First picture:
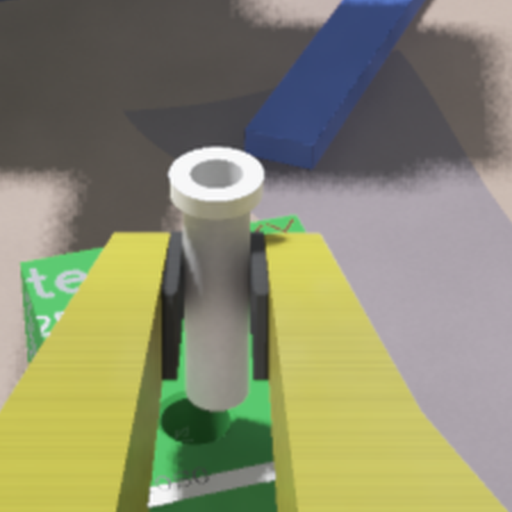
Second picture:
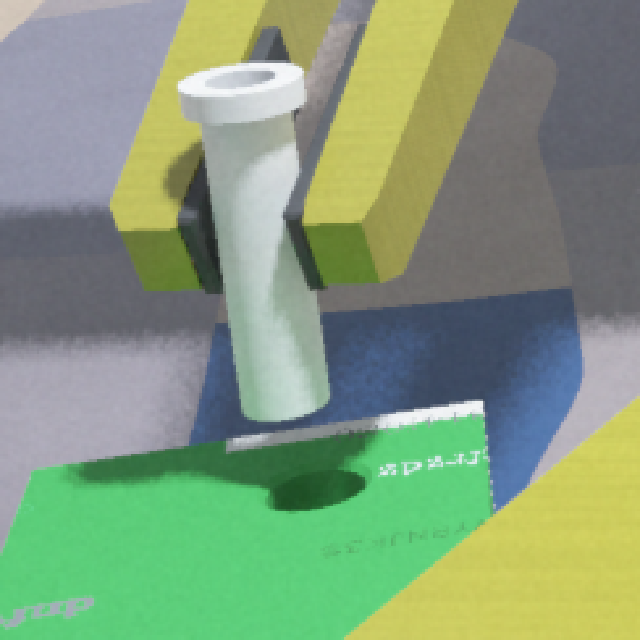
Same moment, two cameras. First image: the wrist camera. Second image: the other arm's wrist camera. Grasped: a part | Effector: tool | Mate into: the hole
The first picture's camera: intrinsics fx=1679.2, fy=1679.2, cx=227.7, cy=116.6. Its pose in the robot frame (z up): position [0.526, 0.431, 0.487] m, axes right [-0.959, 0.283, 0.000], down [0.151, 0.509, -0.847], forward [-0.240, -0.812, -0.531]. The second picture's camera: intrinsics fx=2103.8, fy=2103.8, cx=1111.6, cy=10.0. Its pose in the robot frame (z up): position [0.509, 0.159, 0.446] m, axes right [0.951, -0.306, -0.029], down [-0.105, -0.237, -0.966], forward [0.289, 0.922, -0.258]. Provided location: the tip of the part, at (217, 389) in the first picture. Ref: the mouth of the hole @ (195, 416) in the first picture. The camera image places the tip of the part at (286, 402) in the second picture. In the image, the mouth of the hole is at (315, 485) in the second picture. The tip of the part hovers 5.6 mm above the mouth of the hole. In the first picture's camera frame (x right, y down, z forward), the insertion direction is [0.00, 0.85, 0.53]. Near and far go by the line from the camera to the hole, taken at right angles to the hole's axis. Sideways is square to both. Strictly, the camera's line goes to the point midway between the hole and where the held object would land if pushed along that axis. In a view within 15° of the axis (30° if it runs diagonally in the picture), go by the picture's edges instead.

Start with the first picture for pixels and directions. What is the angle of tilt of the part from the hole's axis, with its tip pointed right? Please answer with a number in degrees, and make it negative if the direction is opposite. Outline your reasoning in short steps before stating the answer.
Tip at (217, 389)
20 mm back along its center line: (216, 218)
If it were straight, that would be at (216, 218)
The difference has a component of 0.0 px right
At about 11.2 px/mm, that's 0.0 / 11.2 = 0.0 mm
Its top leans asin(0.0 / 20) = 0° that way
So: 0

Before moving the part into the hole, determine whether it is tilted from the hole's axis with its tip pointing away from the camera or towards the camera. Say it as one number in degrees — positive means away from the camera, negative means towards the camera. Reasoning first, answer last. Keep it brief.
If it were straight, the part would be seen about 49° from end-on
It's seen about 49° from end-on
Its top leans 49 - 49 = 0°
So: 0
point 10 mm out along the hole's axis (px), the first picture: (194, 337)
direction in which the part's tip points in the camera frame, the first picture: [0.00, 0.85, 0.53]
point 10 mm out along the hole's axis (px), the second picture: (297, 359)
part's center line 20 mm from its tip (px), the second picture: (250, 144)
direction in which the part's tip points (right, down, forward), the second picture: [0.03, 0.97, 0.26]
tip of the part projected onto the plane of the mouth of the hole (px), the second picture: (296, 471)
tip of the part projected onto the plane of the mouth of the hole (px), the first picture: (217, 432)

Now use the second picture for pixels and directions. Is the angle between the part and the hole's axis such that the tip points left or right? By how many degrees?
0°
